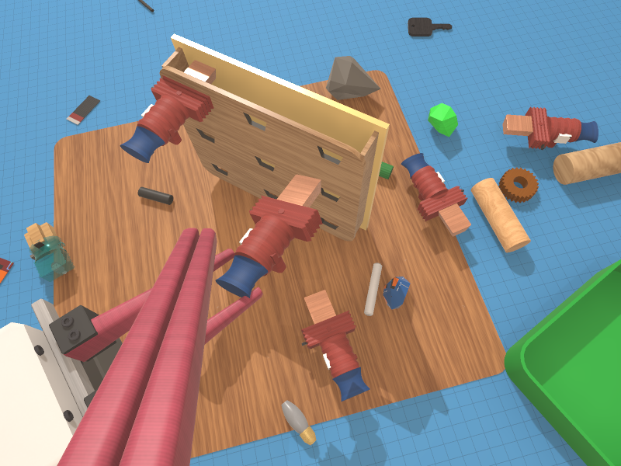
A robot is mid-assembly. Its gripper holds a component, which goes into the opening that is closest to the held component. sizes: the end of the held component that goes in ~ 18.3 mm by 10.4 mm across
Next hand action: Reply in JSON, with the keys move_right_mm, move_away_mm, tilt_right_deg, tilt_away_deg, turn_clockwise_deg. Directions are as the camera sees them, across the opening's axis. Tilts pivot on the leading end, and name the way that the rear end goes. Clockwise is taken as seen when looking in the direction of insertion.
{"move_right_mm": 0.9, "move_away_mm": 2.6, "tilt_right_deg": 3, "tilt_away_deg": 8, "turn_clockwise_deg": 20}
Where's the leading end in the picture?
[310, 182]
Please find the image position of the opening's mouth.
[329, 156]
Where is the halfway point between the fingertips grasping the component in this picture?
[246, 270]
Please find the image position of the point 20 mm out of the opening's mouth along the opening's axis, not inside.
[314, 180]
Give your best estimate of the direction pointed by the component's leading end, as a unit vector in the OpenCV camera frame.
[0.50, -0.73, 0.46]
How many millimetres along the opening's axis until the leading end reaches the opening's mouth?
24 mm
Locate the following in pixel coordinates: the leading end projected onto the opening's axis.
[311, 185]
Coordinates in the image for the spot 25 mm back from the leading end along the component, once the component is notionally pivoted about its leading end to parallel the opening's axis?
[289, 215]
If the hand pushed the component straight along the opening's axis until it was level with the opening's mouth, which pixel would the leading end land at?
[329, 153]
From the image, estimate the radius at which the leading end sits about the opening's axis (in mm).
3
